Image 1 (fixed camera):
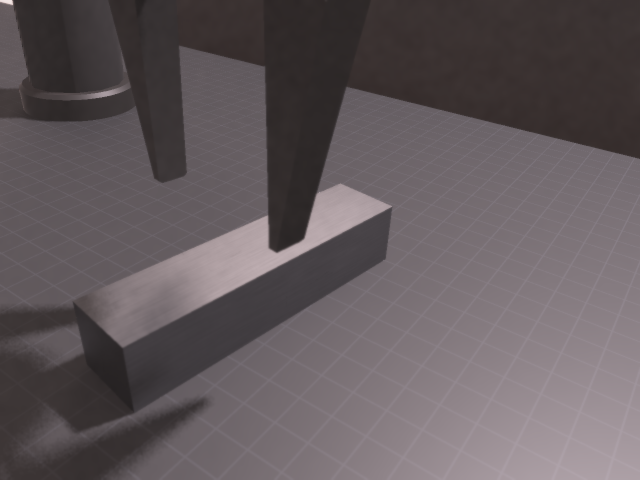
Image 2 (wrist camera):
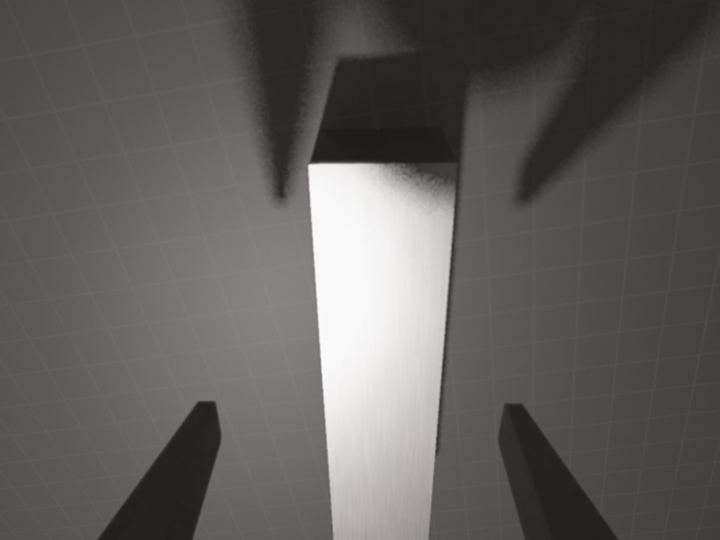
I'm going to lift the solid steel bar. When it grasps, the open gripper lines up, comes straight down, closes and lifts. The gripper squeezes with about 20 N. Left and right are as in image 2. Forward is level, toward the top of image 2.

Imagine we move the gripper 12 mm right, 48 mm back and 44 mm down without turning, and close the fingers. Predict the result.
It swings in the fingers, since they grip too far from its center of mass.

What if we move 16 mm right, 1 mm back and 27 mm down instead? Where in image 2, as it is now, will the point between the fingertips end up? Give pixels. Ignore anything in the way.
(416, 349)

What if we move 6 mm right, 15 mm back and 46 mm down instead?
(378, 348)

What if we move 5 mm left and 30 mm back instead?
(339, 502)

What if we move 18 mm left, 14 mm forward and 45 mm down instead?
(298, 271)

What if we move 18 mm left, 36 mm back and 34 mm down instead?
(304, 421)

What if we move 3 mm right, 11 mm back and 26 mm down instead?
(371, 379)

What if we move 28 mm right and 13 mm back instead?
(472, 459)
